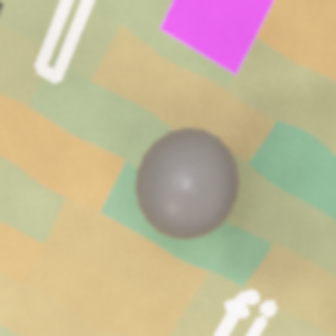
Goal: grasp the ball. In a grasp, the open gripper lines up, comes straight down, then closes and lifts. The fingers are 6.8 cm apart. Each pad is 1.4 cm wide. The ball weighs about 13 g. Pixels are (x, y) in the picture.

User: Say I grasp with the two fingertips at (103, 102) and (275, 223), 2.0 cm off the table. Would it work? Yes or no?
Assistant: Yes
